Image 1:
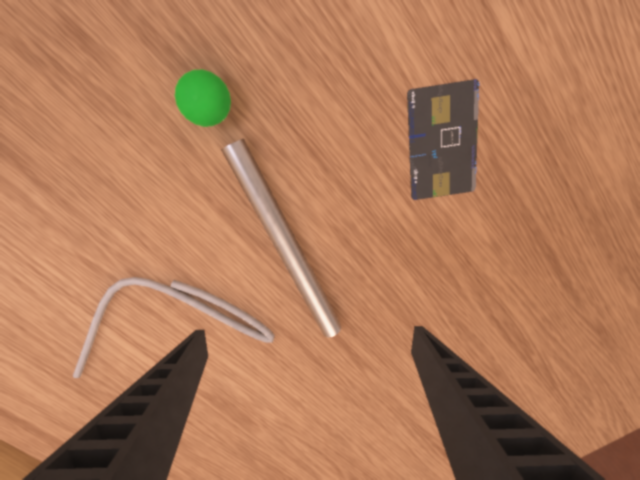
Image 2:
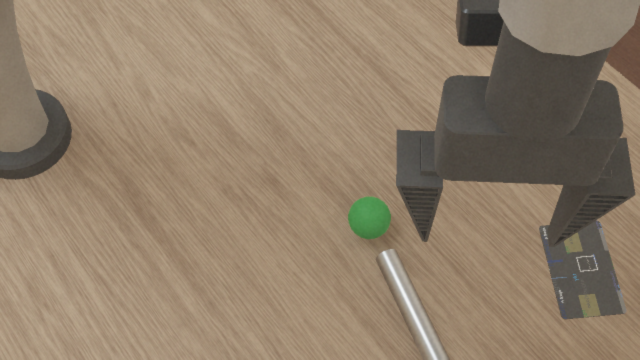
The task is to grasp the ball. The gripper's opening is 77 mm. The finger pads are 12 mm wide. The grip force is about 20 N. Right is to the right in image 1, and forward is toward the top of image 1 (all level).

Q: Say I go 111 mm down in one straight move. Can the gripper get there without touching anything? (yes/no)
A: yes
